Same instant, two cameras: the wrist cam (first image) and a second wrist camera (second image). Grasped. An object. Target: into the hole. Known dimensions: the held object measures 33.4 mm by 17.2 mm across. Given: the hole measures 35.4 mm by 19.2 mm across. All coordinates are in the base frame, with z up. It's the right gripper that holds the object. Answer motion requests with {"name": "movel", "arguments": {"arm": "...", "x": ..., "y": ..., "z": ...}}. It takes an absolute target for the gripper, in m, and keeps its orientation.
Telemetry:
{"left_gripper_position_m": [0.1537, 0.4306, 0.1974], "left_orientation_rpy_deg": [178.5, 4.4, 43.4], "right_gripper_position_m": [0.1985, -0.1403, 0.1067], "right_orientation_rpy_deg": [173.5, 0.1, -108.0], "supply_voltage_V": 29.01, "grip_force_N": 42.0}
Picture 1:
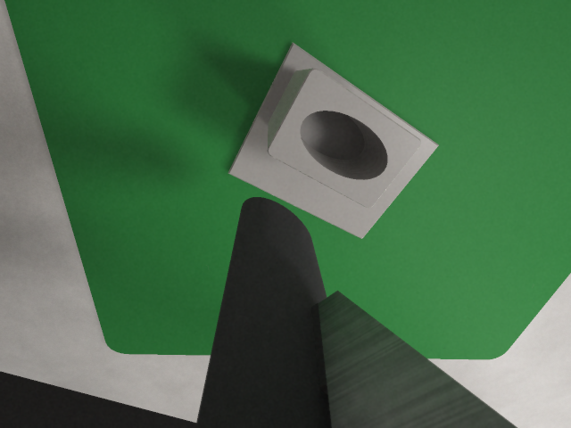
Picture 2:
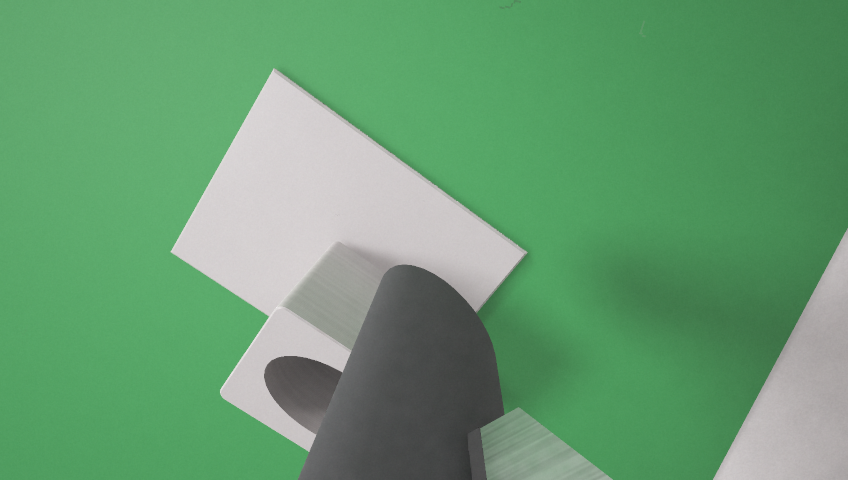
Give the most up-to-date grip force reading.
42.0 N
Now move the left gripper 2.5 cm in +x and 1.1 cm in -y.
{"name": "movel", "arguments": {"arm": "left", "x": 0.1787, "y": 0.4196, "z": 0.1974}}
